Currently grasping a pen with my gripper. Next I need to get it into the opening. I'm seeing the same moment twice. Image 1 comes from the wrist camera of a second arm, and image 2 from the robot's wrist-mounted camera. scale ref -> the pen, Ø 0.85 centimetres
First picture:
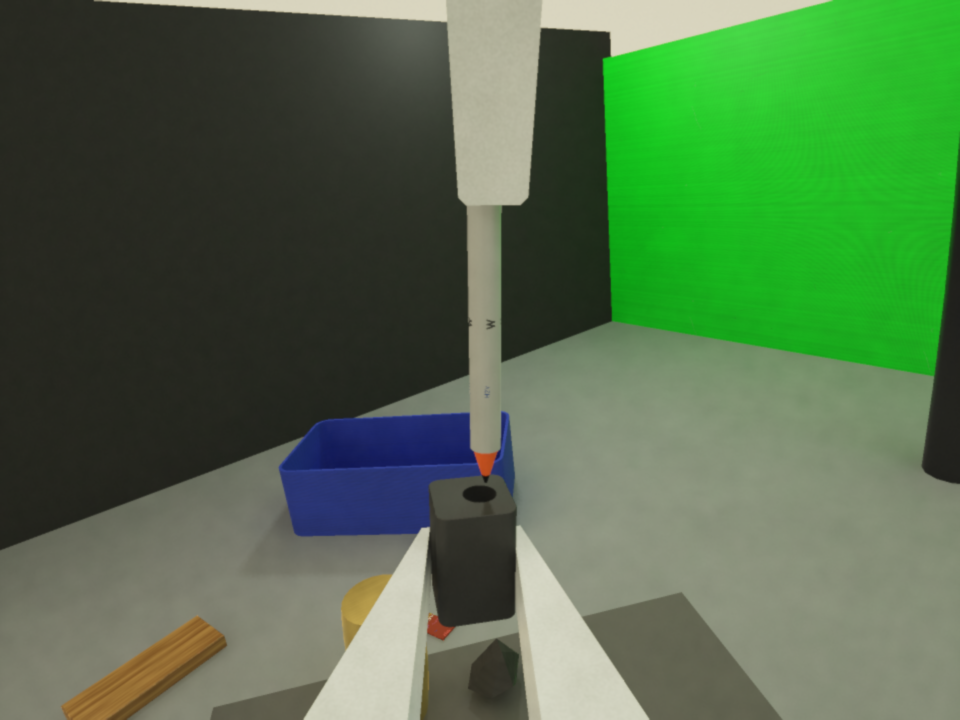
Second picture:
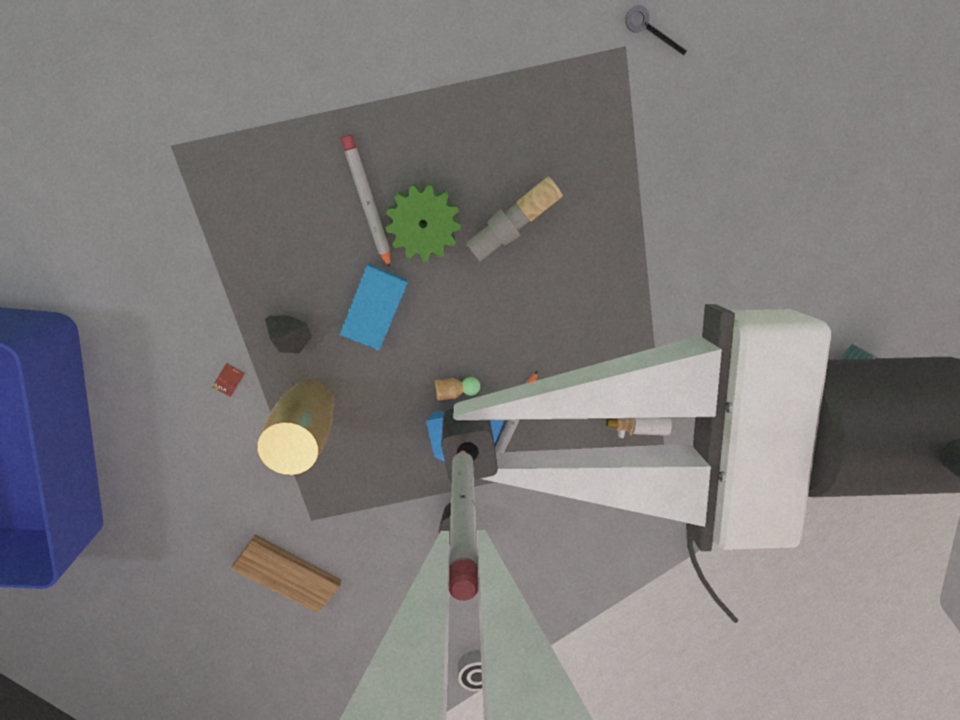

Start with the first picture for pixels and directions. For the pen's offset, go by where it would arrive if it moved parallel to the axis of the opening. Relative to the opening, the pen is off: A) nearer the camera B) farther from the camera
B

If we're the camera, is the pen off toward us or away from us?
away from us

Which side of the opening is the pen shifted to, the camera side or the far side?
The far side, 2.2 mm.

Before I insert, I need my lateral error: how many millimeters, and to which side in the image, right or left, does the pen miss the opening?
1.8 mm, right
